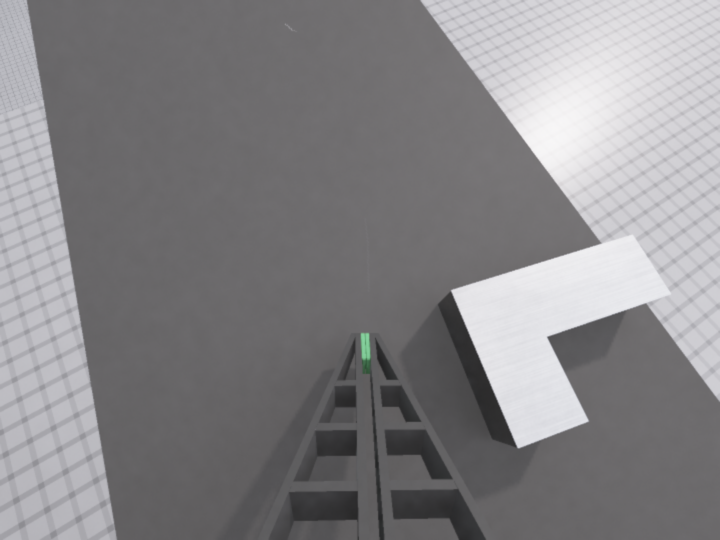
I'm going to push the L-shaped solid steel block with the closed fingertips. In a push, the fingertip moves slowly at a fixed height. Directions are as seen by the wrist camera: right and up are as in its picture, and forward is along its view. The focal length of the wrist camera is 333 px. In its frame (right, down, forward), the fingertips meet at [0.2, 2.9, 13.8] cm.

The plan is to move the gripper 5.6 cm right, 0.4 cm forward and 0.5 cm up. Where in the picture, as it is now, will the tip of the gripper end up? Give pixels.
[496, 326]

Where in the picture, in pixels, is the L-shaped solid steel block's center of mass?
[539, 321]

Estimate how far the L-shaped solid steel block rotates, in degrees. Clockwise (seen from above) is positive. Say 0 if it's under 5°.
0
